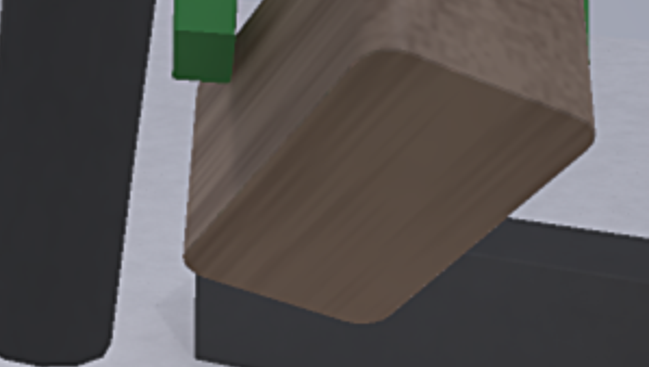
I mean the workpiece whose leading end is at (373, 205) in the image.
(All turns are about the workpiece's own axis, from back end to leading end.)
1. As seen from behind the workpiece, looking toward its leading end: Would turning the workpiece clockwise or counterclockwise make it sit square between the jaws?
Clockwise

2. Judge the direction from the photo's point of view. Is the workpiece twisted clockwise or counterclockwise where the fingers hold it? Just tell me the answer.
Clockwise

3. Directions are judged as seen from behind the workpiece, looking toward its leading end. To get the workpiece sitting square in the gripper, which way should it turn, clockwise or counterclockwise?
Clockwise

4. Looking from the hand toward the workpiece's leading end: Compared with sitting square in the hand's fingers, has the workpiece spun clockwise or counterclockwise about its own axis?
Counterclockwise
